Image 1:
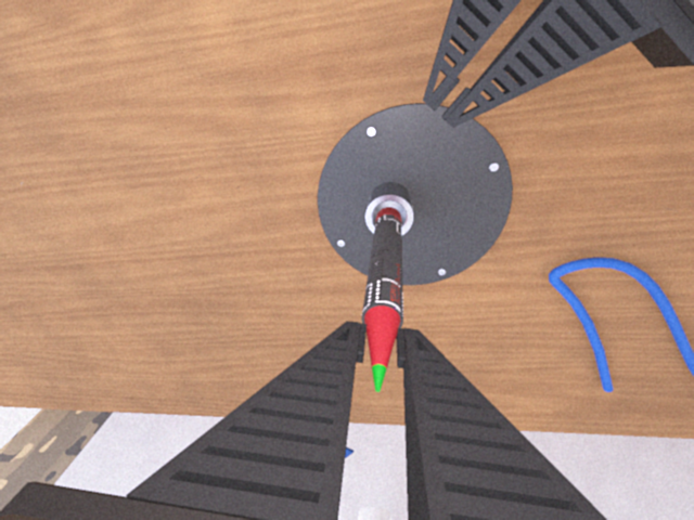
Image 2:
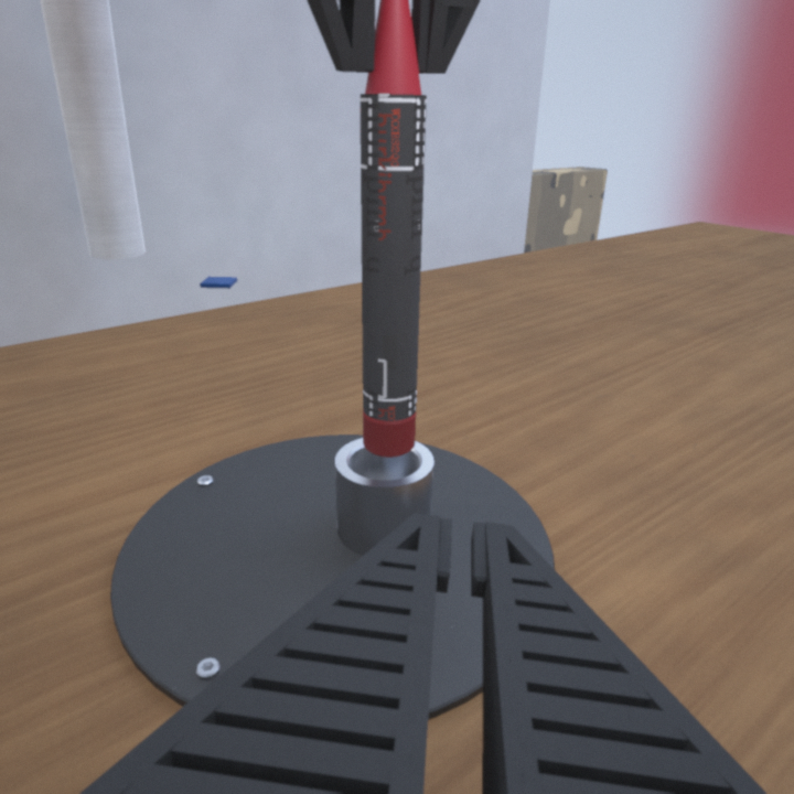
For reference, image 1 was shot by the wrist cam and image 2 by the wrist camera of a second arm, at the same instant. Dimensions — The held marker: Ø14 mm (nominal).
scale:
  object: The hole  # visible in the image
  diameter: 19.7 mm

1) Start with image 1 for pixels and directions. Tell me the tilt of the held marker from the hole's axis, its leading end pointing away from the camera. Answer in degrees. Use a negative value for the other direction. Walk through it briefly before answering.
If it were straight, the held marker would be seen about 24° from end-on
It's seen about 24° from end-on
Its back end leans 24 - 24 = 0°
Final answer: 0
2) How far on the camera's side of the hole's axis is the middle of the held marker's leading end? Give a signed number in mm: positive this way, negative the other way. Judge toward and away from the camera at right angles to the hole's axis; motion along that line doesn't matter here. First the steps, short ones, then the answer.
Image 1: leading end at (388, 218), hole at (389, 217)
Image 2: leading end at (389, 446), hole at (384, 459)
Let g be the gap along the axis, d the offset away from image 1's camera, and s the offset to the right in image 1
s ≈ -0.2 mm
In image 1 it looks 0.2 mm out along the axis: 0.4 g + 0.92 d = 0.2
In image 2 it looks 3.6 mm out along the axis: 0.85 g + 0.45 d - 0.26 s = 3.6
Solving: g = 5.3 mm, d = -2.1 mm
Final answer: 2.1
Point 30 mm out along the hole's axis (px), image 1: (387, 242)
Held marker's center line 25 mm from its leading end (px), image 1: (387, 238)
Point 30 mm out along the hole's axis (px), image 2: (385, 358)
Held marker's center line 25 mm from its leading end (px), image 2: (390, 359)
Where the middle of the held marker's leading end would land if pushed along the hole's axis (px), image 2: (388, 462)
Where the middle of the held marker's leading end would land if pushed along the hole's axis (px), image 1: (389, 214)
